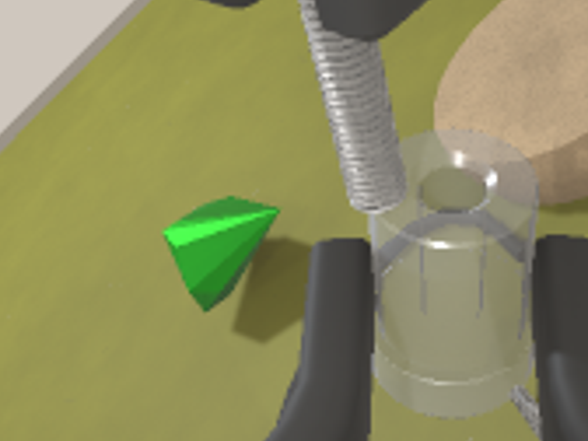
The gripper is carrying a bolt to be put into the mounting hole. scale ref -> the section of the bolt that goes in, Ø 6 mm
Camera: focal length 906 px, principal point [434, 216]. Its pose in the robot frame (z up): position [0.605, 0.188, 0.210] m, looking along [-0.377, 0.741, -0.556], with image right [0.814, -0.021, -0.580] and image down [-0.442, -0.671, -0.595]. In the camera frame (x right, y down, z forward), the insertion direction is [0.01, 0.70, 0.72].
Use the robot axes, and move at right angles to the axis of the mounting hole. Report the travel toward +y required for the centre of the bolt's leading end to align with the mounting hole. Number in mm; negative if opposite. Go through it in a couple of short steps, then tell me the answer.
Move to the right ≈ 7.3 mm, along [0.82, 0.02, -0.57]
Move away from the viewer ≈ 2.0 mm, along [0.02, 1.00, 0.06]
y: 7.3 × 0.02 + 2.0 × 1.0 = 2.1 mm
Answer: 2.1
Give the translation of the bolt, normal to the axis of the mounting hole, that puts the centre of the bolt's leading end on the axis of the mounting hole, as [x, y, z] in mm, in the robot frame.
[6.1, 2.2, -4.1]
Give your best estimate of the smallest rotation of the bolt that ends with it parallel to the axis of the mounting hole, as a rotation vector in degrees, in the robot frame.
[4, 7, -2]
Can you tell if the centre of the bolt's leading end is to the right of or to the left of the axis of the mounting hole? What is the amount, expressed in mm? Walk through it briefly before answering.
Tip at [378, 194], mounting hole at [452, 182]
Gap along the axis ≈ 0.6 mm
Pushed straight in, it lands at [379, 199]
Its miss has a component of 74.2 px to the left
Scale that way ≈ 10.13 px/mm
Offset = 74.2 / 10.13 = 7.3 mm
Answer: 7.3 mm left
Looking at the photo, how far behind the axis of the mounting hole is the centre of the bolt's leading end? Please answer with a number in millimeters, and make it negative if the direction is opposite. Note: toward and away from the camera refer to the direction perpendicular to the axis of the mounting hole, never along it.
-2.0
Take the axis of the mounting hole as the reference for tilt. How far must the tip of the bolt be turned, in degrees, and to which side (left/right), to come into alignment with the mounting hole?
7 degrees, left
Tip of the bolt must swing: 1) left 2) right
1
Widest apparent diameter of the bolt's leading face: 60 px
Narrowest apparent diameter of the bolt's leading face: 37 px
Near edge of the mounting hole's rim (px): [454, 206]
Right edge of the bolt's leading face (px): [408, 191]
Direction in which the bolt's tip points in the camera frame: [0.13, 0.74, 0.66]
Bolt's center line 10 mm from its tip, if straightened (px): [372, 114]
